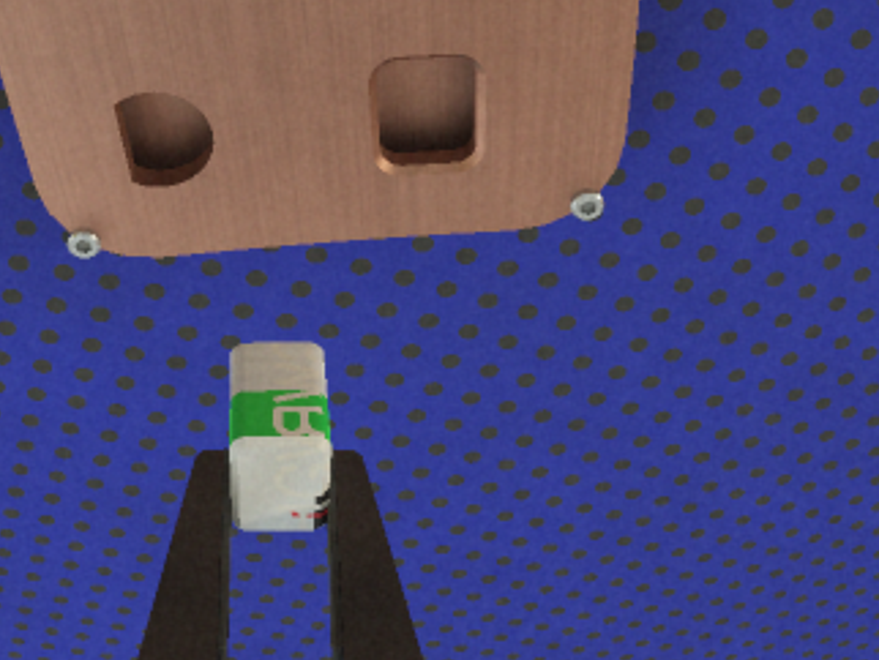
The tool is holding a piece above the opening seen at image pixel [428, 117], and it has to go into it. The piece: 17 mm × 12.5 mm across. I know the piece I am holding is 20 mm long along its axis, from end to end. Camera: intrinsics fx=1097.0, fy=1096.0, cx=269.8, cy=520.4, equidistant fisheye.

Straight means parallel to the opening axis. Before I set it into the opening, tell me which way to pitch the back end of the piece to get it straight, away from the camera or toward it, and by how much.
Away from the camera by 6°
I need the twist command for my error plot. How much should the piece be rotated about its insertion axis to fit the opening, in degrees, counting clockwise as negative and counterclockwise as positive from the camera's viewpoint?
6°
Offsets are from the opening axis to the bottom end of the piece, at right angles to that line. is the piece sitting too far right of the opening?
no
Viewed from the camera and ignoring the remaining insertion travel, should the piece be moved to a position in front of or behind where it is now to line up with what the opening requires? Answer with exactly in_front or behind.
in_front
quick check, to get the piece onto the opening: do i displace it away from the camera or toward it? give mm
toward the camera, 17 mm
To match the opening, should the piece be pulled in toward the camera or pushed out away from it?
Pulled in
